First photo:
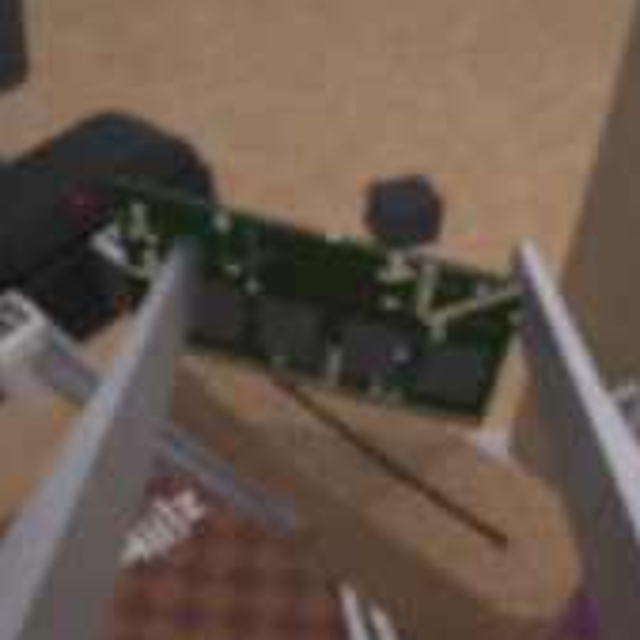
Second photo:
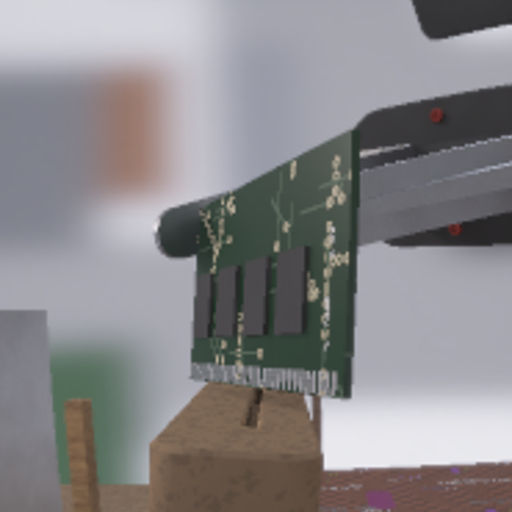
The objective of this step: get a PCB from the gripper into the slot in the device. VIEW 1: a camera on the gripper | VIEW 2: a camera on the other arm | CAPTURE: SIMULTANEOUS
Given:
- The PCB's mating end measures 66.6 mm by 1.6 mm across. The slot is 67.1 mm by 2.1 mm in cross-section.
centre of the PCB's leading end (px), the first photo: (304, 384)
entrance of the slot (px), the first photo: (357, 439)
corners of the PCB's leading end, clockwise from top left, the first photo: (146, 333), (475, 422), (473, 429), (143, 339)
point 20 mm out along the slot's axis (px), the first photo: (358, 375)
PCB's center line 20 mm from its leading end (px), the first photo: (307, 320)
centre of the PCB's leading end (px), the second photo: (251, 387)
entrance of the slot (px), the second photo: (256, 398)
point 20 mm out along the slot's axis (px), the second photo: (260, 306)
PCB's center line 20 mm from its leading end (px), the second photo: (256, 285)
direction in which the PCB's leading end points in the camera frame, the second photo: [-0.05, 1.00, 0.02]
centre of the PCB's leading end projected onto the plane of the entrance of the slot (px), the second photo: (250, 407)
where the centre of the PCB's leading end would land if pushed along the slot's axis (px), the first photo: (305, 396)
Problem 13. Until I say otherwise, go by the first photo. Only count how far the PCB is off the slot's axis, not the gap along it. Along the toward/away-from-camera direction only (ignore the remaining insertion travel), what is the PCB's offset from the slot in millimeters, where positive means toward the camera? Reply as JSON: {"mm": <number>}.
{"mm": -10}
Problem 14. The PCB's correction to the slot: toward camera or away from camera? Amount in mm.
Toward camera, 10 mm.
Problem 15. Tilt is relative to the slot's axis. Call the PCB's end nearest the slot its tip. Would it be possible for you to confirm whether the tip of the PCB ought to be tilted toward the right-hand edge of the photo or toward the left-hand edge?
It ought to be tilted toward the right-hand edge.
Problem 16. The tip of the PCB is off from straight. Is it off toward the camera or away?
away
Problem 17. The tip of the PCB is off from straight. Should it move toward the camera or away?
toward
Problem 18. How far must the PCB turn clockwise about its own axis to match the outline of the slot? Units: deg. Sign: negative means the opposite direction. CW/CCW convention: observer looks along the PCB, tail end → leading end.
27
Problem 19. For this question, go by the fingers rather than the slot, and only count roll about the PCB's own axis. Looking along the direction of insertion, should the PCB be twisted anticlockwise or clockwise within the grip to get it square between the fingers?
anticlockwise
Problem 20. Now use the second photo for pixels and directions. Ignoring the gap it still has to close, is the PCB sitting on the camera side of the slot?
Yes
